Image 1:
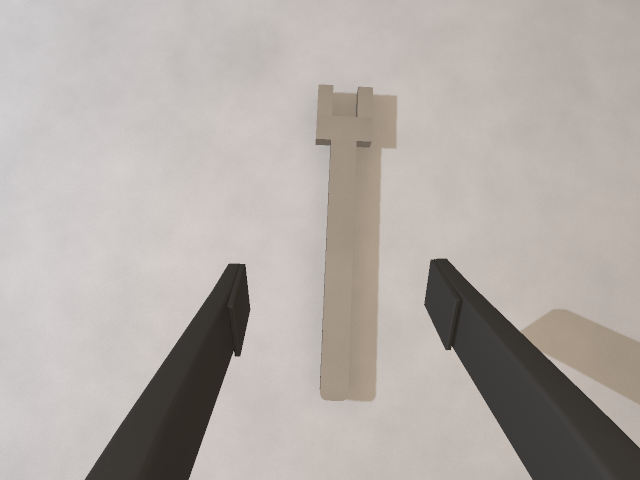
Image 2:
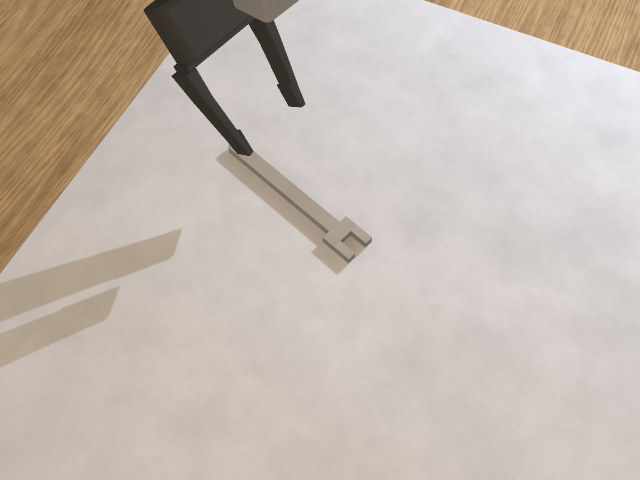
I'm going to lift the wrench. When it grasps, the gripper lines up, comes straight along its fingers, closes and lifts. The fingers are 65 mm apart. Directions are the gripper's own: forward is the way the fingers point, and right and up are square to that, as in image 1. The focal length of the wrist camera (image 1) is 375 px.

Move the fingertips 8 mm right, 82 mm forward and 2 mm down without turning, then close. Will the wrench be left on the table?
No

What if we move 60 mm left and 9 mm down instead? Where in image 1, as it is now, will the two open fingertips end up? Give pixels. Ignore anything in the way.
(85, 311) and (263, 306)

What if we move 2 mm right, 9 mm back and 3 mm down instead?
(252, 309) and (439, 304)

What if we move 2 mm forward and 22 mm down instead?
(254, 331) and (418, 326)

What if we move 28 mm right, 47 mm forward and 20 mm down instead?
(320, 267) and (449, 264)
